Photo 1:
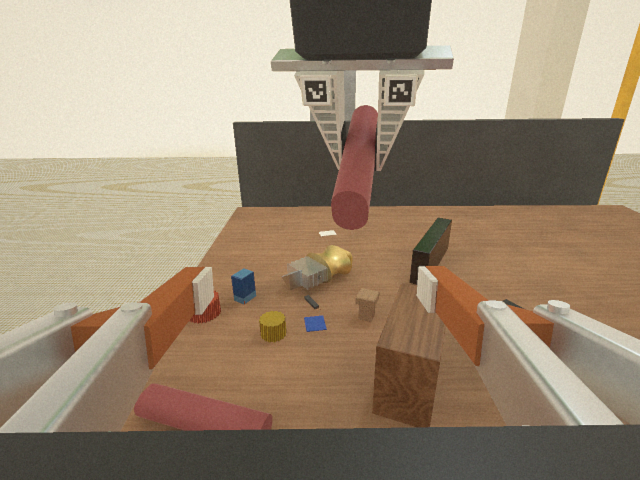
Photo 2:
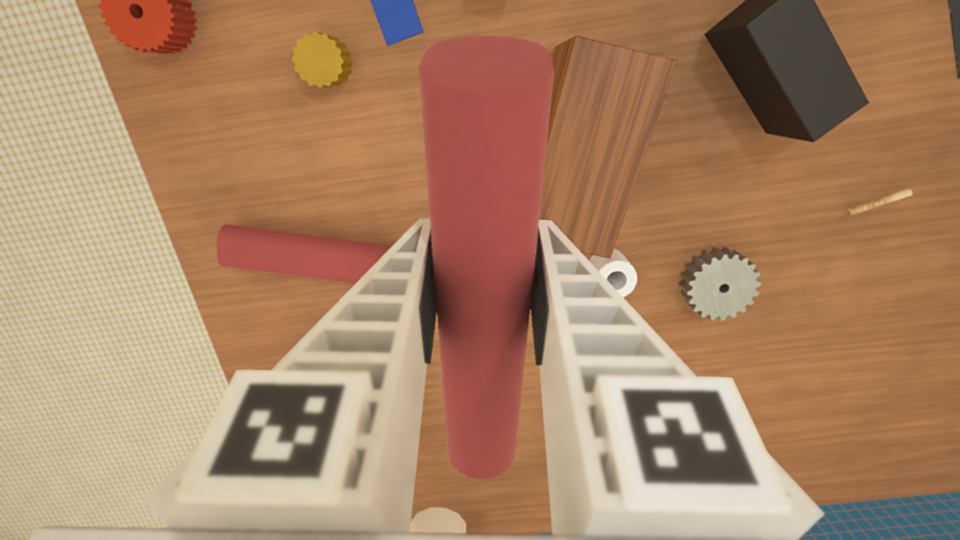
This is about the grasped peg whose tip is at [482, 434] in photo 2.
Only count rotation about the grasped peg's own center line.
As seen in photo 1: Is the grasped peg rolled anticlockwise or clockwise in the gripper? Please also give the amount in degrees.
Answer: anticlockwise, 2°

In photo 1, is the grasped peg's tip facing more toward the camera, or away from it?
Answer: toward

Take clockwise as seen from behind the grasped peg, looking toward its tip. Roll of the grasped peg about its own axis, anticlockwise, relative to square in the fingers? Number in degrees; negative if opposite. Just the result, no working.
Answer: -2

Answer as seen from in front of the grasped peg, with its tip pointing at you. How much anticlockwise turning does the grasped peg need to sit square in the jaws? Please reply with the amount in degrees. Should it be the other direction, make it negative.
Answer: -2

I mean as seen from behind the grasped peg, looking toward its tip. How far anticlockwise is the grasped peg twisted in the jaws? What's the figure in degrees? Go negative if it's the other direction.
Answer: -2
